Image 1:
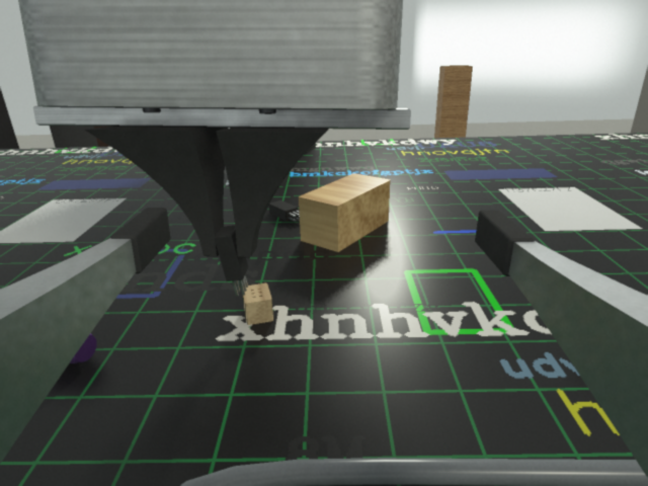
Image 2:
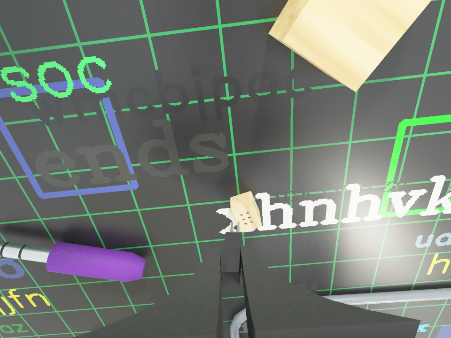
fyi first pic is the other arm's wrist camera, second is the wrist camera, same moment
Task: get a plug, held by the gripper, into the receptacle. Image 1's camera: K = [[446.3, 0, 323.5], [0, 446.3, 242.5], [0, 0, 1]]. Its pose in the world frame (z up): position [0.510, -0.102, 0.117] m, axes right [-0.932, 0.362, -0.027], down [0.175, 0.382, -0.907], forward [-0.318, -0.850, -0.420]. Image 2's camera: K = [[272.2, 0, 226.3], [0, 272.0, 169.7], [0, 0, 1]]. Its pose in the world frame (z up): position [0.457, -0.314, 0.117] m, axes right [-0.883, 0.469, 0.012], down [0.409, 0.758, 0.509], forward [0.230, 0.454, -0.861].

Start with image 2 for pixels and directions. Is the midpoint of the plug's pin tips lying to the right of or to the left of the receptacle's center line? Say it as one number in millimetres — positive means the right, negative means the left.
-5
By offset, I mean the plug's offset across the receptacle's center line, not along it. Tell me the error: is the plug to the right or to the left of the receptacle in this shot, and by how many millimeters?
To the left, 5 millimeters
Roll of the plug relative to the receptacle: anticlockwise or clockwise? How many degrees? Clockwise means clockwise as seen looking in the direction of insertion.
clockwise, 19°
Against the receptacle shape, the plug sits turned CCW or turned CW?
CW
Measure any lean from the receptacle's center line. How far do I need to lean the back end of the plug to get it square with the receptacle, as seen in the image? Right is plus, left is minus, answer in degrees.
7°
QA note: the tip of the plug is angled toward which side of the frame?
Right
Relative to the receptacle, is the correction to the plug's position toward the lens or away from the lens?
Toward the lens
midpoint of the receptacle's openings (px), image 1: (256, 292)
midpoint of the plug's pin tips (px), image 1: (242, 291)
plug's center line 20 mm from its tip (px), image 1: (229, 242)
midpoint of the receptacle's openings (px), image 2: (246, 218)
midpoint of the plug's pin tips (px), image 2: (235, 226)
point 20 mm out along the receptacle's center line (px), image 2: (250, 257)
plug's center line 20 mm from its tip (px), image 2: (231, 268)
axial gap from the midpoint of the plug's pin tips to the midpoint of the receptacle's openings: 2 mm
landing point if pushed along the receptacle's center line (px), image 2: (235, 223)
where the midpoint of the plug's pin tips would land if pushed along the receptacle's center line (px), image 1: (242, 295)
